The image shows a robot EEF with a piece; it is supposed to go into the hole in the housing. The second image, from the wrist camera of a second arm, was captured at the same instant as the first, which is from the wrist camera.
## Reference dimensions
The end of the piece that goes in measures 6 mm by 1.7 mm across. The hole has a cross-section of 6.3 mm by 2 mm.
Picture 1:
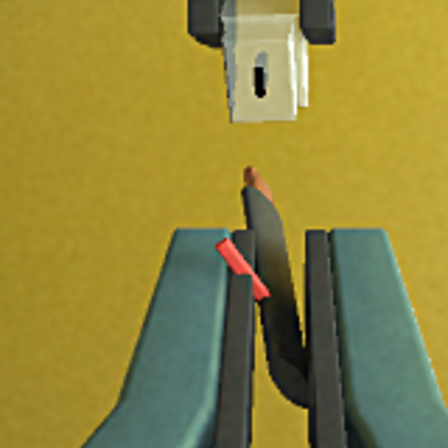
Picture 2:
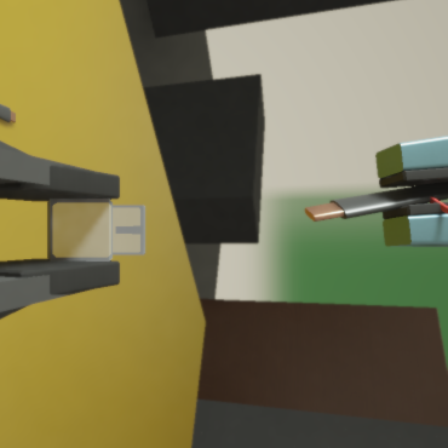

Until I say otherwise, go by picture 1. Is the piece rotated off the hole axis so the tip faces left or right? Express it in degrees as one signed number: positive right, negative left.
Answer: -10

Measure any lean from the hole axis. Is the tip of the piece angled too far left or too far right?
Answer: Too far left

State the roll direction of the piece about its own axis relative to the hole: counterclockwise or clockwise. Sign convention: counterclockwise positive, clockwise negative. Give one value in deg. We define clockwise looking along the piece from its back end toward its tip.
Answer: 27

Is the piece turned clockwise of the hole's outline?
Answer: No.

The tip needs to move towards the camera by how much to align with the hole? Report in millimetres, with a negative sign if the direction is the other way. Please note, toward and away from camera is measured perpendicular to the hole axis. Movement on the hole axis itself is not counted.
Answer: -5.0

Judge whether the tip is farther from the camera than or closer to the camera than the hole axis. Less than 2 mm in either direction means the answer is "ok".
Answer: closer

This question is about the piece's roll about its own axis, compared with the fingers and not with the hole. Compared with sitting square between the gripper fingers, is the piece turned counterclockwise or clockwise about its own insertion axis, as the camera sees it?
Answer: Counterclockwise

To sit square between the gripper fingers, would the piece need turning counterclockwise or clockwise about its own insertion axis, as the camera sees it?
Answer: Clockwise

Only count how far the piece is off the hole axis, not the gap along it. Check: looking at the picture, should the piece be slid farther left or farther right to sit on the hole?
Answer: Farther left
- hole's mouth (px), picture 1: (259, 82)
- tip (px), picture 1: (257, 182)
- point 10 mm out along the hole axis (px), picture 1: (253, 107)
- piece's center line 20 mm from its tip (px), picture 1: (273, 277)
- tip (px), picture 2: (309, 214)
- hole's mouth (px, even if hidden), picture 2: (142, 230)
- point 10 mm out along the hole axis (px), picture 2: (181, 230)
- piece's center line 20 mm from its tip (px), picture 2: (392, 199)
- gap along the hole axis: 40.4 mm
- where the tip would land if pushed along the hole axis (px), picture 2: (144, 214)
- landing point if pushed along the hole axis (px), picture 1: (278, 60)
